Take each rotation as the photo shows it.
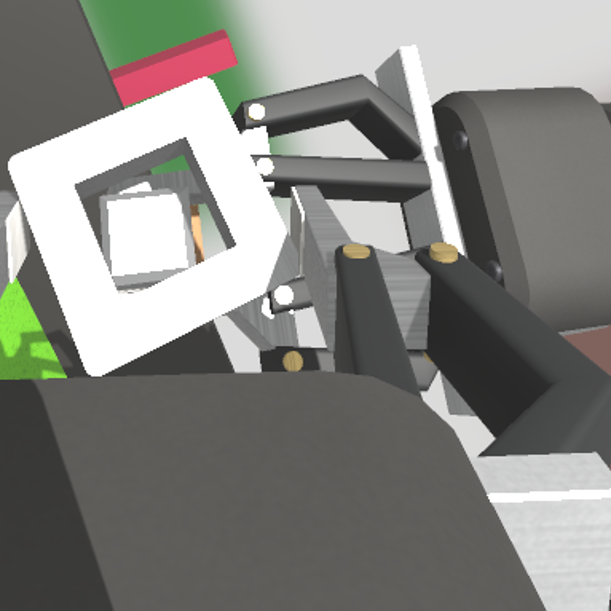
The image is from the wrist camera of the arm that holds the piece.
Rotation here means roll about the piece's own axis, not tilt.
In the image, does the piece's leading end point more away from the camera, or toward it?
Away
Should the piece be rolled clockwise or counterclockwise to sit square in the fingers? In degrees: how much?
Clockwise, 24°
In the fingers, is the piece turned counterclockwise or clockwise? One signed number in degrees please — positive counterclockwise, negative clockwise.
+24
